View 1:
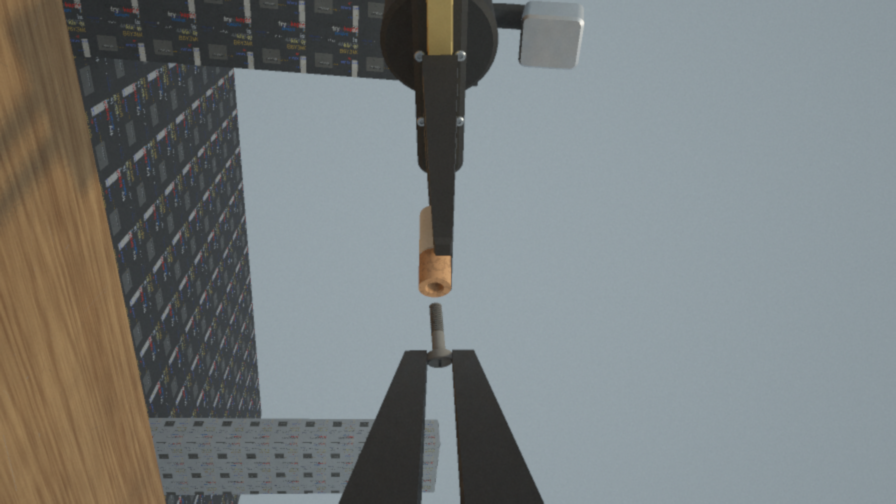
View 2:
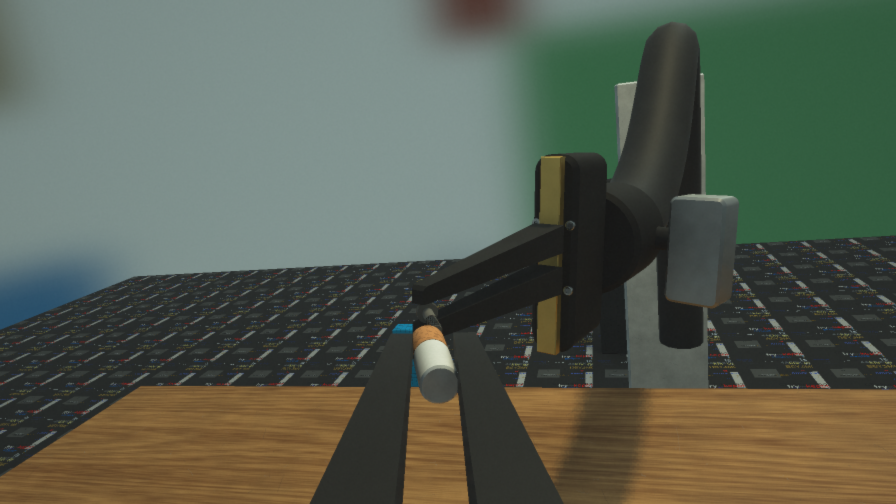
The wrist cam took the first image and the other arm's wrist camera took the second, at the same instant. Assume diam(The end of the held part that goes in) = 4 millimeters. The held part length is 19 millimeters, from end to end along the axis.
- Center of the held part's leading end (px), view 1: [435, 305]
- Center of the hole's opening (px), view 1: [434, 288]
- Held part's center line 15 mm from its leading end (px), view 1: [438, 350]
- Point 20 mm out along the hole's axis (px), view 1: [434, 341]
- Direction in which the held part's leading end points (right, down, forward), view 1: [-0.08, -0.82, 0.57]
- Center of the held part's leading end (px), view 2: [436, 330]
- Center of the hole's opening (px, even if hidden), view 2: [427, 341]
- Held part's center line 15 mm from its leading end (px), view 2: [428, 314]
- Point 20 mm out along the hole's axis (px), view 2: [421, 322]
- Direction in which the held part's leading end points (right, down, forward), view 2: [0.22, 0.25, -0.94]
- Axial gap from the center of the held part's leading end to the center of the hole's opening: 10 mm
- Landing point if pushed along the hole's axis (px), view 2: [440, 340]
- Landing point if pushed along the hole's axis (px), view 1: [435, 280]
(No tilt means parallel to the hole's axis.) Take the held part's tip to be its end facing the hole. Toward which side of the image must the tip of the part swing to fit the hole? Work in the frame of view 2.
Left
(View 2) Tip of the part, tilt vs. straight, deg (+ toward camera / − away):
-5°
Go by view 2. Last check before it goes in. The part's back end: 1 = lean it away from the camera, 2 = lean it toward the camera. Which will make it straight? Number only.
1
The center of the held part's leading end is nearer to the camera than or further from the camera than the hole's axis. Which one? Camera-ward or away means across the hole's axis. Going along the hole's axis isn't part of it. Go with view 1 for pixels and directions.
Nearer
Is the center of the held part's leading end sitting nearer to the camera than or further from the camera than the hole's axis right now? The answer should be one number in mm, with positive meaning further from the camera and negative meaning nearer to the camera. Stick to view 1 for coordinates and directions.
-4
